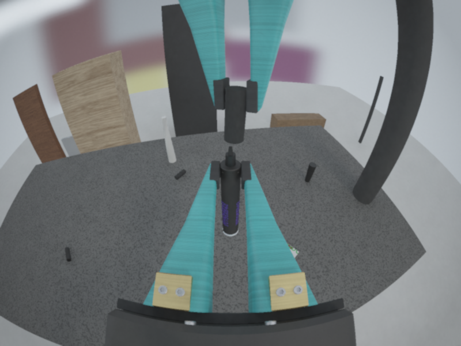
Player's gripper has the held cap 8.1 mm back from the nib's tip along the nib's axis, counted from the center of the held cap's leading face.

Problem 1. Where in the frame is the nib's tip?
(230, 146)

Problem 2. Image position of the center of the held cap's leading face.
(233, 139)

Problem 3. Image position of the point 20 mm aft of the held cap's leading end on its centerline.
(235, 110)

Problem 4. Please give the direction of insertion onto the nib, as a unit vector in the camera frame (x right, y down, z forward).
[0.00, 0.79, 0.61]

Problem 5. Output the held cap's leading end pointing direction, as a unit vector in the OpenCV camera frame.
[-0.05, 0.78, 0.62]

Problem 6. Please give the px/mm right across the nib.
1.4

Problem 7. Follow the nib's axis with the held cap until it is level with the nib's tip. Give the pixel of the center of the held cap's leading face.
(233, 150)

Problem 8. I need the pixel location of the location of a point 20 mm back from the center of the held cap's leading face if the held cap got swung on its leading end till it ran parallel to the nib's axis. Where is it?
(234, 110)

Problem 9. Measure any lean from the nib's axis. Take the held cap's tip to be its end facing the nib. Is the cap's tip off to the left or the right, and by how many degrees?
The left, 2.7°

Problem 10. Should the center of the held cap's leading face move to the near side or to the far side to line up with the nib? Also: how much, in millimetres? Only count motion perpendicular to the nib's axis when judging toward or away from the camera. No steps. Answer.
4.3 mm to the far side

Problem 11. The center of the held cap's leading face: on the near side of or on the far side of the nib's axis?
Near side

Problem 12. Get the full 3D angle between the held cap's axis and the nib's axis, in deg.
2.8
